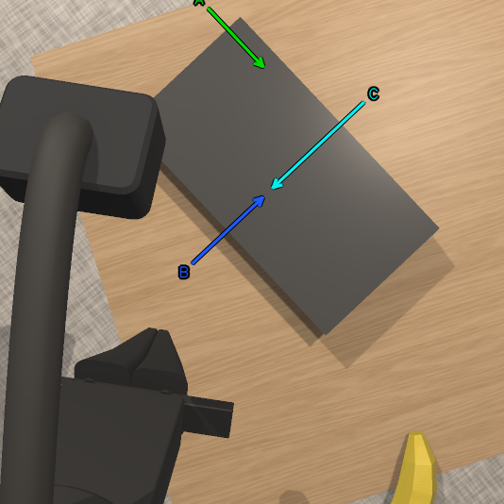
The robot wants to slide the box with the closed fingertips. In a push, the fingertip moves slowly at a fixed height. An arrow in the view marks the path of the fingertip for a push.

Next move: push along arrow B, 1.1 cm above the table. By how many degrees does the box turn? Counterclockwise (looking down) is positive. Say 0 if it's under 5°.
0
